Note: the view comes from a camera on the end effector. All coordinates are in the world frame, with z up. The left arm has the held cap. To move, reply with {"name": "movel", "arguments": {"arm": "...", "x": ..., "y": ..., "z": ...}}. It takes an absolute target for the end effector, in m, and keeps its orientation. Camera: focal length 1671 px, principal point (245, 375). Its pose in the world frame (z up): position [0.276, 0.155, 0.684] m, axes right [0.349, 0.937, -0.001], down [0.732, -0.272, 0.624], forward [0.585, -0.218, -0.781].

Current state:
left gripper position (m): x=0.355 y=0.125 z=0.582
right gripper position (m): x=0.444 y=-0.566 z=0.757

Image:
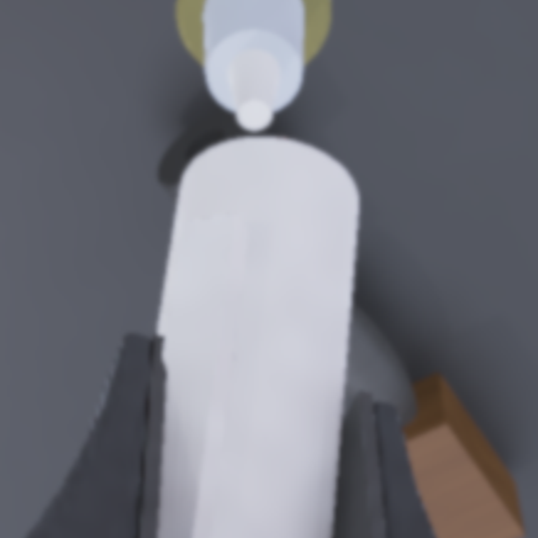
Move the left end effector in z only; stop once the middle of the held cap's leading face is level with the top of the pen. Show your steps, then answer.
Now at x=0.355 y=0.125 z=0.582
Move by x=0.000 y=0.000 z=-0.020
x: 0.355 + 0.000 = 0.355
y: 0.125 + 0.000 = 0.125
z: 0.582 - 0.020 = 0.562
So: {"name": "movel", "arguments": {"arm": "left", "x": 0.355, "y": 0.125, "z": 0.562}}

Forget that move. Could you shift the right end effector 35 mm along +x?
{"name": "movel", "arguments": {"arm": "right", "x": 0.479, "y": -0.566, "z": 0.757}}
